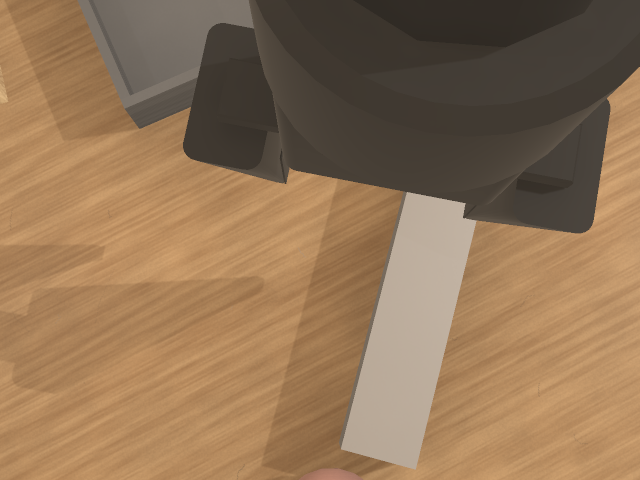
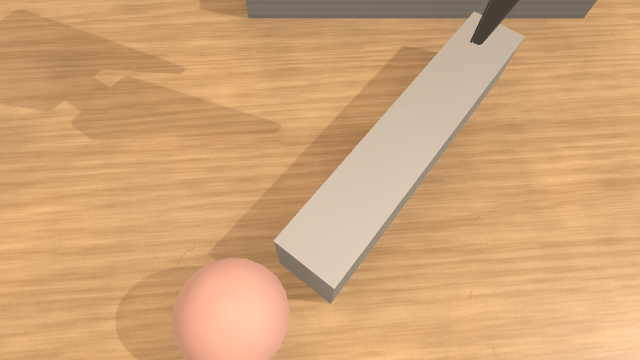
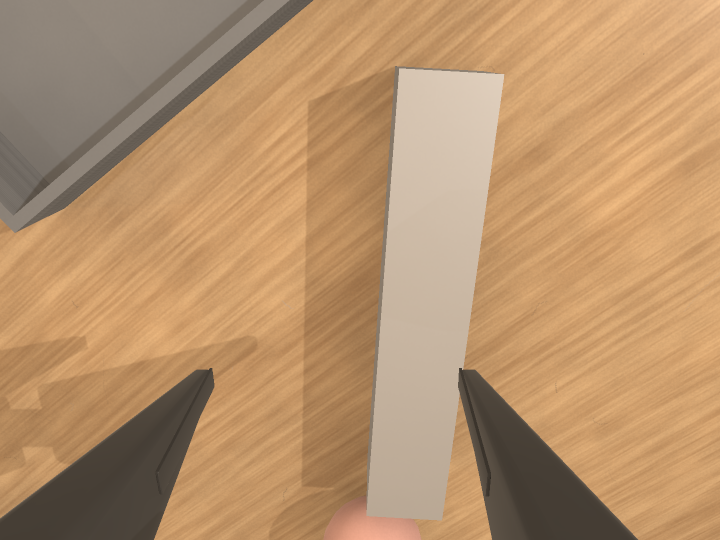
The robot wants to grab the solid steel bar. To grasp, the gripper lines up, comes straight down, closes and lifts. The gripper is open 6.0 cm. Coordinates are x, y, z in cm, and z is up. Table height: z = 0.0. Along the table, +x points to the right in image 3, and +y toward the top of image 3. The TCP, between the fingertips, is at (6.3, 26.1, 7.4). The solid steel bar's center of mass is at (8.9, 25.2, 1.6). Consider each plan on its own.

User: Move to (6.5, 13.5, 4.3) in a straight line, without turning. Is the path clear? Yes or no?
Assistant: Yes

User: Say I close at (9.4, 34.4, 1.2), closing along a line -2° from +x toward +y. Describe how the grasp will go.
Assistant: The fingers miss it, and close on air.

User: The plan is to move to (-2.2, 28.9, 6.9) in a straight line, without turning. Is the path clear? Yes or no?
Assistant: Yes

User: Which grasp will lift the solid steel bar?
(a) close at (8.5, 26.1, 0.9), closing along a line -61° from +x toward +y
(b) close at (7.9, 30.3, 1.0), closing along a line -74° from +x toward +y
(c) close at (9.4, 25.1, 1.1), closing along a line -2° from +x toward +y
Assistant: (c)

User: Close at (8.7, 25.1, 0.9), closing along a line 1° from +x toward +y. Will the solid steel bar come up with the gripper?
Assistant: Yes.

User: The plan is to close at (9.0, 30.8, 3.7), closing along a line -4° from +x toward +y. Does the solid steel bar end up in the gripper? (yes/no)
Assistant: no

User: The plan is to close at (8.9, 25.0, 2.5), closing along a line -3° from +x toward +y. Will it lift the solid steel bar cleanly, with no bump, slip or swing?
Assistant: Yes.
